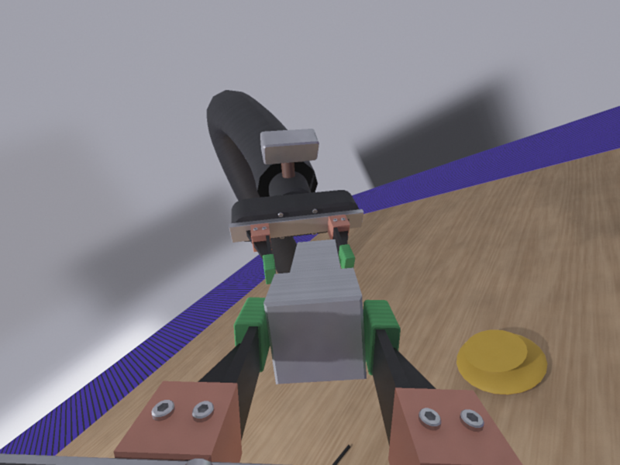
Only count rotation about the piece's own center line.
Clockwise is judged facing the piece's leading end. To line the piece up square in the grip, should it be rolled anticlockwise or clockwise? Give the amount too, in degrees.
anticlockwise, 6 degrees
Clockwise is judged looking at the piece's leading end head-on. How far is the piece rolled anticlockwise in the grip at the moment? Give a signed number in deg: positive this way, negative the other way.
-6
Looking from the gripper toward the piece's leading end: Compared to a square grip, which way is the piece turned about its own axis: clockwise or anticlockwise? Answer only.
anticlockwise
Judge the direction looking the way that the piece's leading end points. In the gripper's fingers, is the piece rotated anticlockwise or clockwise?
anticlockwise
